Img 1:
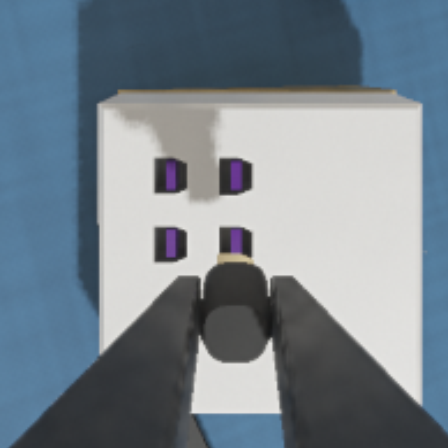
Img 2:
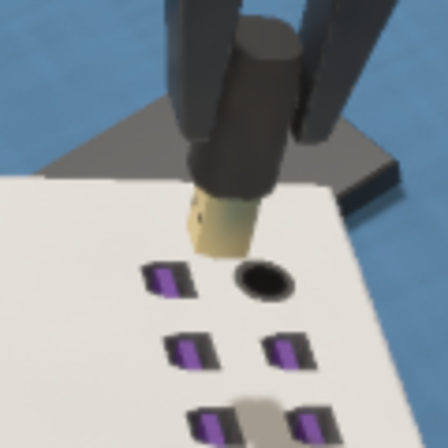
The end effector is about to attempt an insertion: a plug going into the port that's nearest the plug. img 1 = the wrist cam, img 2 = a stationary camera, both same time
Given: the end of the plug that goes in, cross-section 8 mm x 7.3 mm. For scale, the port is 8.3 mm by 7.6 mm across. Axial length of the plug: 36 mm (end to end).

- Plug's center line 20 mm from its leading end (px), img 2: (241, 130)
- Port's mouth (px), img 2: (191, 351)
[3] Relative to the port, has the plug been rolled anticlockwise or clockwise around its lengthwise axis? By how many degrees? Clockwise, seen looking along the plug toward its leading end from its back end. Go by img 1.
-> 0°
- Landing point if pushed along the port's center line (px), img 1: (235, 248)
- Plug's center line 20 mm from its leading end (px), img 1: (235, 303)
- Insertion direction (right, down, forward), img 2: [-0.31, 0.63, 0.71]
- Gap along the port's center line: 20.4 mm
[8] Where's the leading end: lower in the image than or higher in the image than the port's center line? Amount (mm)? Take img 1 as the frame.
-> 0.9 mm lower
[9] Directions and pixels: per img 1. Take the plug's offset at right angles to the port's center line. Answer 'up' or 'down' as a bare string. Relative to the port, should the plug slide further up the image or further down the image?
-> up
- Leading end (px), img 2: (215, 241)
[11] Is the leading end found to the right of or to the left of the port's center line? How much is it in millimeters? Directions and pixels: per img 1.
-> 0.0 mm
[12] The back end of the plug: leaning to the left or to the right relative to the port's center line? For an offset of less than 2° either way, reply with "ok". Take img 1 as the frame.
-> ok
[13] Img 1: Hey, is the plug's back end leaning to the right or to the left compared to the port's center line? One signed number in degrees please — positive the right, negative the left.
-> 0
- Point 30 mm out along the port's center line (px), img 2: (229, 193)
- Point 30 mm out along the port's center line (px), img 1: (235, 282)
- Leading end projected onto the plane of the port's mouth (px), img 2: (189, 347)
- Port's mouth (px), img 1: (236, 244)
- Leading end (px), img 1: (235, 273)
